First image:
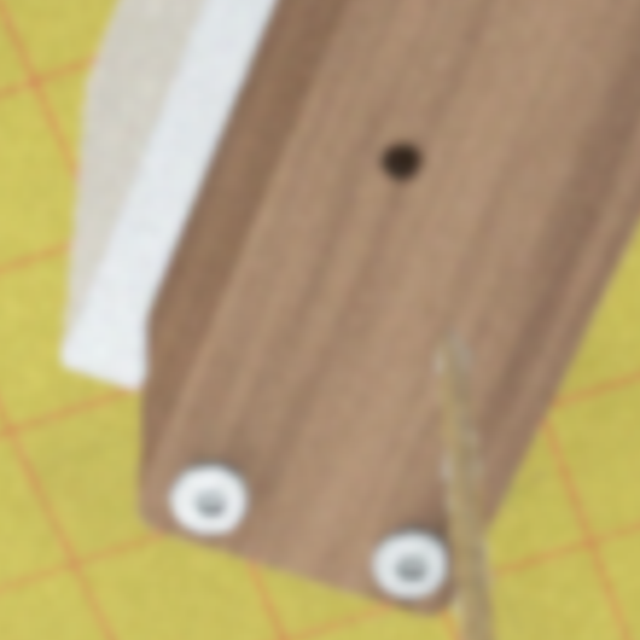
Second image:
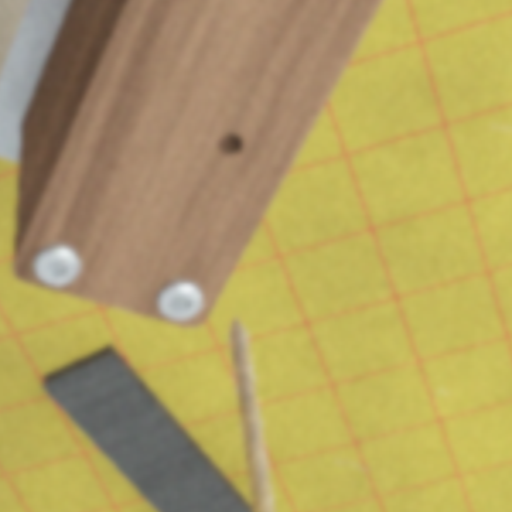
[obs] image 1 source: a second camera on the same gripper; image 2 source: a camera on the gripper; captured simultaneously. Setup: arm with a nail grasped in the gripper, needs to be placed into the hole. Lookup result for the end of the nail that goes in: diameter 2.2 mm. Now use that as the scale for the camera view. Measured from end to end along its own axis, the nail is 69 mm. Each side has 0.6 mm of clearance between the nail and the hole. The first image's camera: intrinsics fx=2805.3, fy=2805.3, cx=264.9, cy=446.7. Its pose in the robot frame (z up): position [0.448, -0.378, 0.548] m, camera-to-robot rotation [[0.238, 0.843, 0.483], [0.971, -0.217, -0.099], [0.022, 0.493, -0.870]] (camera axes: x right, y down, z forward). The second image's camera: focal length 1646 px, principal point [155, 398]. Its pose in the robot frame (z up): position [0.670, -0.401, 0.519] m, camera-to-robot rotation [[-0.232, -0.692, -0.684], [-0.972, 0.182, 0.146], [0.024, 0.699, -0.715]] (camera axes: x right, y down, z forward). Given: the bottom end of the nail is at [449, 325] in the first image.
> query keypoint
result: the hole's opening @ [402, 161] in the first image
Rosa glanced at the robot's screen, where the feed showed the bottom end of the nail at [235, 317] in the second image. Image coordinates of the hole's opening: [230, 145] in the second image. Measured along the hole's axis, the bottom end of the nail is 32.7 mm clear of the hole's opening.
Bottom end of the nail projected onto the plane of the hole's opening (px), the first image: [417, 141]

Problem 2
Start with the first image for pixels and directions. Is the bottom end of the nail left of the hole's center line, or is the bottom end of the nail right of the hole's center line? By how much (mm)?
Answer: 1.5 mm right

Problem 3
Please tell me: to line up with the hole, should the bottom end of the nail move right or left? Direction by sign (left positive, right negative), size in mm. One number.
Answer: 1.5

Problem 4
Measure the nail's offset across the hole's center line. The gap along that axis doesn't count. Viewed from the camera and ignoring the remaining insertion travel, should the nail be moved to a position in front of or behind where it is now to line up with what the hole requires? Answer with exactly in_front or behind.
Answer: behind

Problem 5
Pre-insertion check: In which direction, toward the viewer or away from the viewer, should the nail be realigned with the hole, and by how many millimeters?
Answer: Away from the viewer, 1.5 mm
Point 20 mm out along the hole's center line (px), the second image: [239, 239]

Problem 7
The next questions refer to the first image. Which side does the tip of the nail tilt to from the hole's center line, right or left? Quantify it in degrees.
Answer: 2° right

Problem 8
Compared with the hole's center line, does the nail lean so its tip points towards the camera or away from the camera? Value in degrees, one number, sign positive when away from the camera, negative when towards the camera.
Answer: -6

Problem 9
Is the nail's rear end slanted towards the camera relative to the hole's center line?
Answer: No
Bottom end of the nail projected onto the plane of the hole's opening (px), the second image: [221, 156]
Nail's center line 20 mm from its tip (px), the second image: [250, 423]
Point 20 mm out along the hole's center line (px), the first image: [419, 269]
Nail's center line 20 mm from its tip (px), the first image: [465, 494]

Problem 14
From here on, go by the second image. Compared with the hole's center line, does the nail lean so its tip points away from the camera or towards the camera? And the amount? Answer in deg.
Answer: 6° away

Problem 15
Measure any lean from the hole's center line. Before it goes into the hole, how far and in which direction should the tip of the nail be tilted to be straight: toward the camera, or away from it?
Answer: 6° toward the camera
